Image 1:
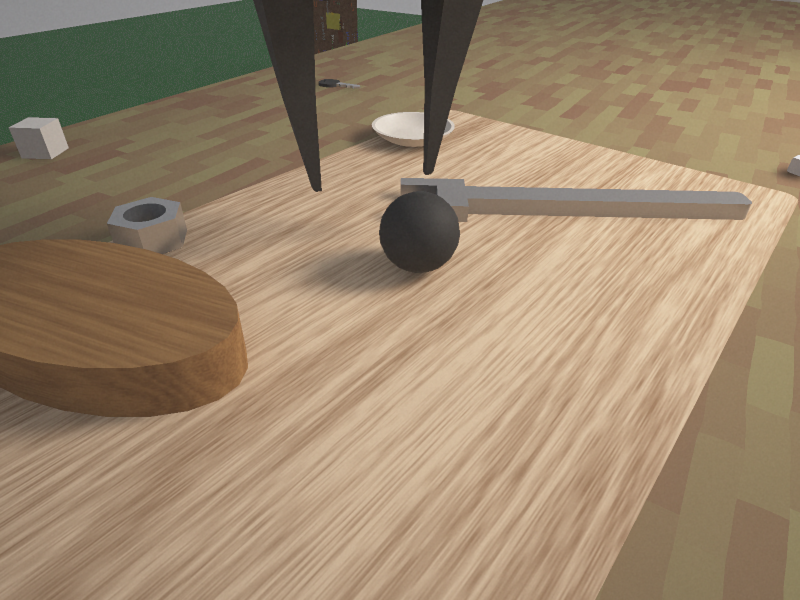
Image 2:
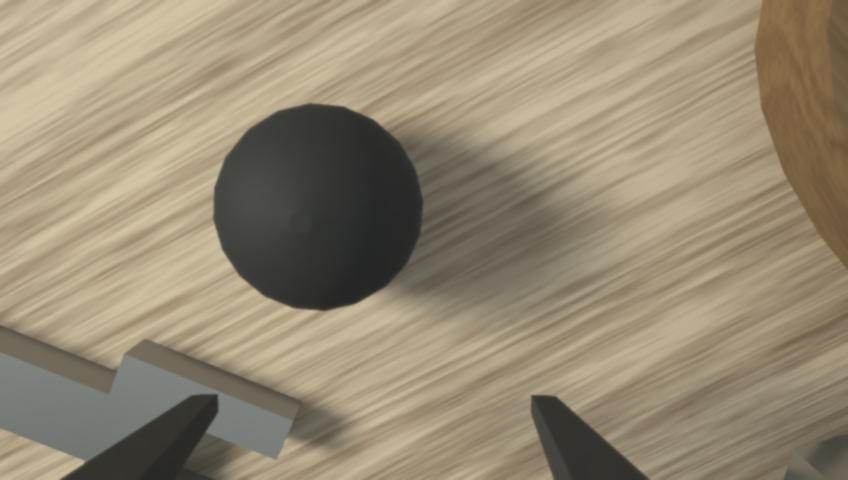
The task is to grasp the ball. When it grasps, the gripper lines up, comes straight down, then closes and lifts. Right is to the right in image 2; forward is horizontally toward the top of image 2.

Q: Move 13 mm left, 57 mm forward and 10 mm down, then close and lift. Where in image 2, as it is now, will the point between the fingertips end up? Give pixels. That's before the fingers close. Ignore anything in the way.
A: (312, 128)

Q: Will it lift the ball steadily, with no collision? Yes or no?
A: No

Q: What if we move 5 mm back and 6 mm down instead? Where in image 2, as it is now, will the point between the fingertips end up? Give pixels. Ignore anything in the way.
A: (377, 410)

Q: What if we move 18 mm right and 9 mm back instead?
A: (460, 442)
